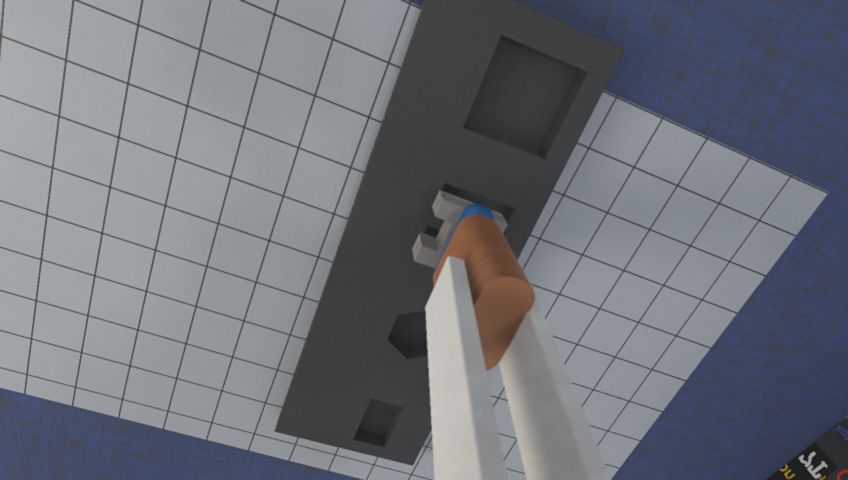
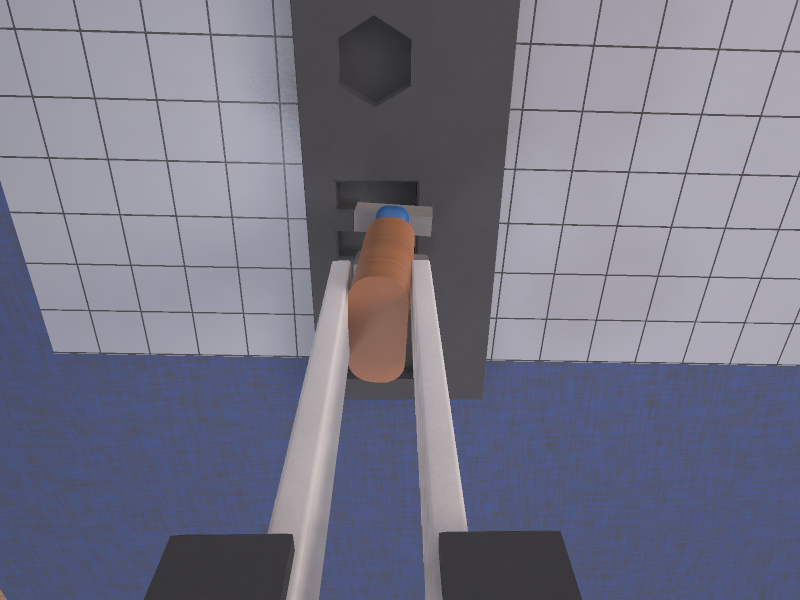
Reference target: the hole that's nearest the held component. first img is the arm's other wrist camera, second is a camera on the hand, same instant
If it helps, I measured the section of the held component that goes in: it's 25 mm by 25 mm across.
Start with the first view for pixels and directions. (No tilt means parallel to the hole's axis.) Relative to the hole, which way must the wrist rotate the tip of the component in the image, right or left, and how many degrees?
Right, 3 degrees
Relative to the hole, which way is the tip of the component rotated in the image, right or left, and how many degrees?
Left, 3 degrees
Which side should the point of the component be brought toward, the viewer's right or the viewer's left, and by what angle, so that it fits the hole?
The viewer's right, 3°
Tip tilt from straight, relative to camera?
2° toward the camera.
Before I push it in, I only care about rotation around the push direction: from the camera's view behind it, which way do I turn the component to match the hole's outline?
Counterclockwise
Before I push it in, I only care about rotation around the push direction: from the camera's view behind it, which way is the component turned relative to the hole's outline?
Clockwise
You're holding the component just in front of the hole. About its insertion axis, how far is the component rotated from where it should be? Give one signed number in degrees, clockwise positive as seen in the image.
+2°
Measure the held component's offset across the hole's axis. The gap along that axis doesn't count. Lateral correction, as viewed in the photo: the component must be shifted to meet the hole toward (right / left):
Right
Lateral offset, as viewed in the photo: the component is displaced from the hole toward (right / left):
Left
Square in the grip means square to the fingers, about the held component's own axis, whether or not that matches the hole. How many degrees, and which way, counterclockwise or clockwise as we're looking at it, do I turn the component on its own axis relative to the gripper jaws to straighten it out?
3 degrees counterclockwise
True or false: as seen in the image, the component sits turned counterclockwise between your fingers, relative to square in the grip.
False
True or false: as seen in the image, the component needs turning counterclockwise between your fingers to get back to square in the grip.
True
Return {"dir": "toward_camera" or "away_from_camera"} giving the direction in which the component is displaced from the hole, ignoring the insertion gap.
{"dir": "toward_camera"}
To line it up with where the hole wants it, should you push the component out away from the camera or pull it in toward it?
Push out
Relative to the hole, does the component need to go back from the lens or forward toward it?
Back from the lens, 5.3 mm.
